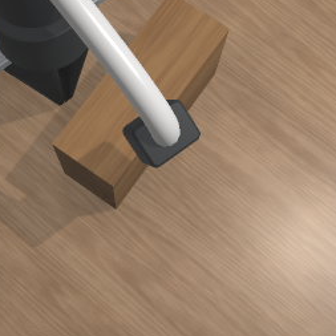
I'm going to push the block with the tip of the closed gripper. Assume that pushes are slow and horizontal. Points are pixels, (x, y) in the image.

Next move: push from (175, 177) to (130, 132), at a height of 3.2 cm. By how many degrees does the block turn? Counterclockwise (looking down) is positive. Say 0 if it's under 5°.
-20
